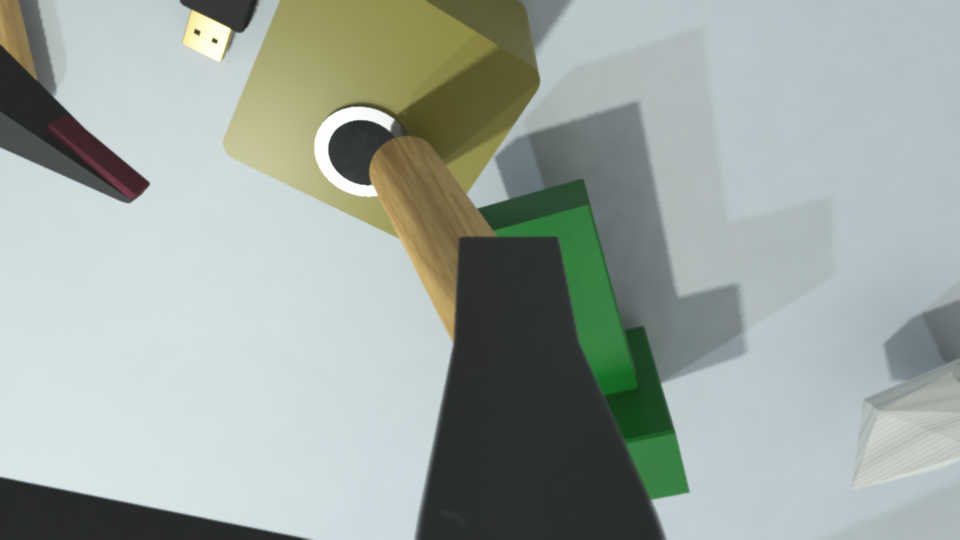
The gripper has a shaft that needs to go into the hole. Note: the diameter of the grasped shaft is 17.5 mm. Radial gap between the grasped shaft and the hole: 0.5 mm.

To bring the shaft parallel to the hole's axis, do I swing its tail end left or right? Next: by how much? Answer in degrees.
20 degrees left

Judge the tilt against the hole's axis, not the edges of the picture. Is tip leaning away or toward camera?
away

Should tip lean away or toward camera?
toward
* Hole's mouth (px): (364, 153)
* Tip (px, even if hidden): (402, 165)
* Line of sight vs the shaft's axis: 30 degrees
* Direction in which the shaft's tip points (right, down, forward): [-0.35, -0.55, 0.76]
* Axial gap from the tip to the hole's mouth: 4 mm
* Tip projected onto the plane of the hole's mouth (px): (403, 158)
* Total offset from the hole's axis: 10 mm
